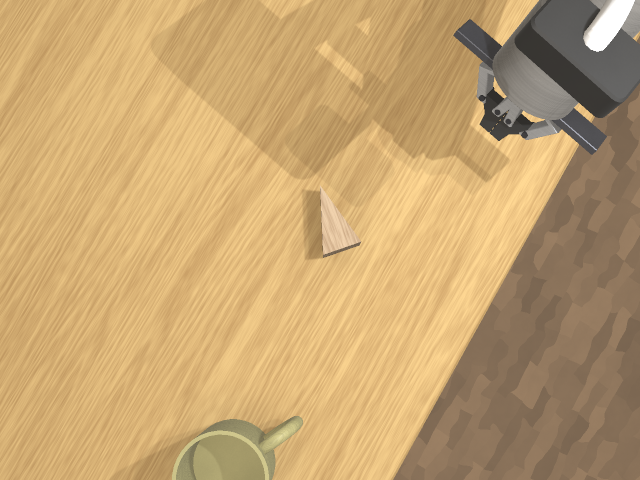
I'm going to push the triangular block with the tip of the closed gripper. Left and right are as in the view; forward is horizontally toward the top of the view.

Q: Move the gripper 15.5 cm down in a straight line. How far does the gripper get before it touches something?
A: About 14.4 cm
